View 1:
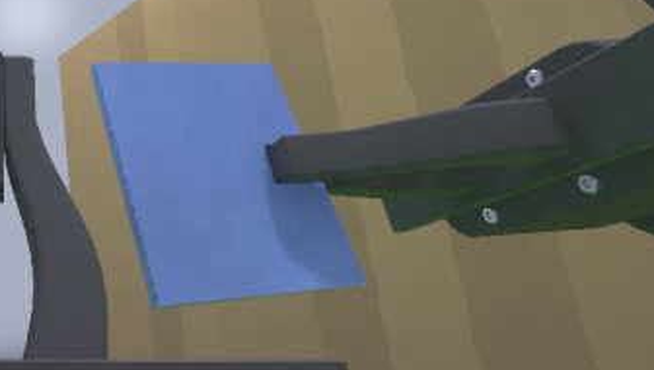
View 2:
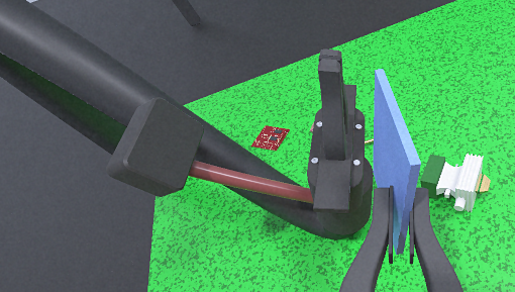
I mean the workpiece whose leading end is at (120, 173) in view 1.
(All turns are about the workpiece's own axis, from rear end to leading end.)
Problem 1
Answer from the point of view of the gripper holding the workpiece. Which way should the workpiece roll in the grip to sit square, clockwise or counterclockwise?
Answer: Counterclockwise
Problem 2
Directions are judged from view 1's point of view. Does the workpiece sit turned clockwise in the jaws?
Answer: No
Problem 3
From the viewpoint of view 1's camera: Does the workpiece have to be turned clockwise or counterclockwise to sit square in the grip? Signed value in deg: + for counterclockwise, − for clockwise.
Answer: -5.1
